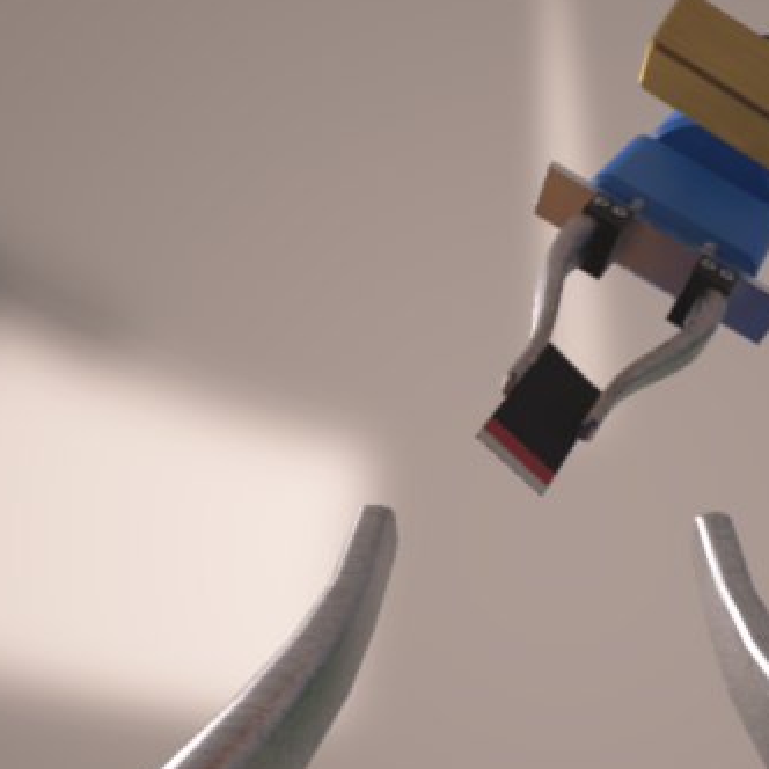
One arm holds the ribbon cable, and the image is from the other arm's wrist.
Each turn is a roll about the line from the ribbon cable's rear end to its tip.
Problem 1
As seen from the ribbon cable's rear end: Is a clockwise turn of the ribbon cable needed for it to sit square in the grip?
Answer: yes

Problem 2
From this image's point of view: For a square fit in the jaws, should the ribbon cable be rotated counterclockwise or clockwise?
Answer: counterclockwise
